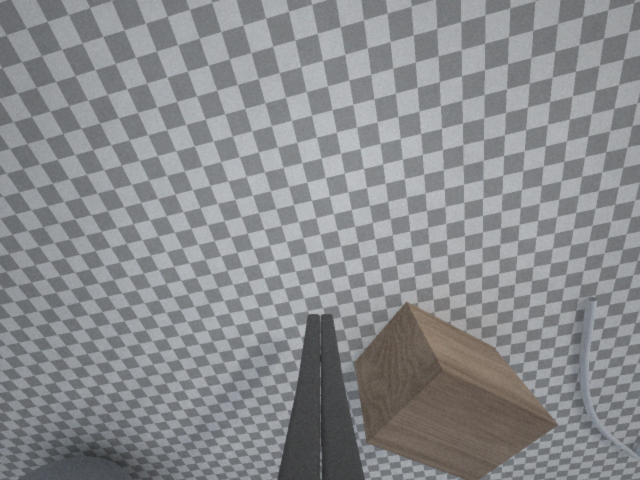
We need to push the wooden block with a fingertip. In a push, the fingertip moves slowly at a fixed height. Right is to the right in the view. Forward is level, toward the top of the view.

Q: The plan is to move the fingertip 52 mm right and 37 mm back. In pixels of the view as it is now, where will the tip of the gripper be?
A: [415, 376]

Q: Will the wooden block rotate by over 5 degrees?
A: No
